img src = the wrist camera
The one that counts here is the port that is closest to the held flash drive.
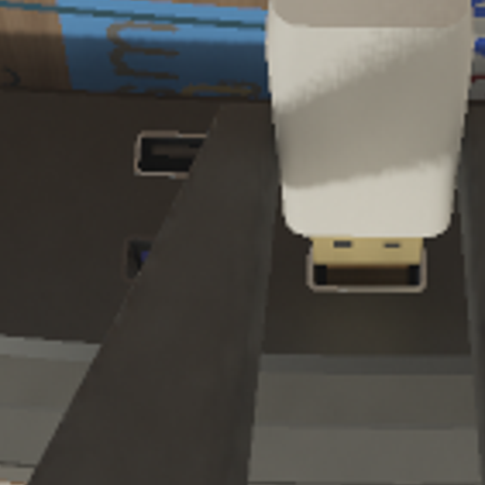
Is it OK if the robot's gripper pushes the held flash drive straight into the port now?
Yes. It's lined up and straight, so push it straight in.
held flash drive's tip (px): [367, 246]
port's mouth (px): [367, 267]
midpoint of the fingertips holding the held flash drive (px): [368, 135]
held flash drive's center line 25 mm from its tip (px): [368, 147]
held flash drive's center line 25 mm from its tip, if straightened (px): [368, 147]
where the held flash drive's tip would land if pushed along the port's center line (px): [367, 268]
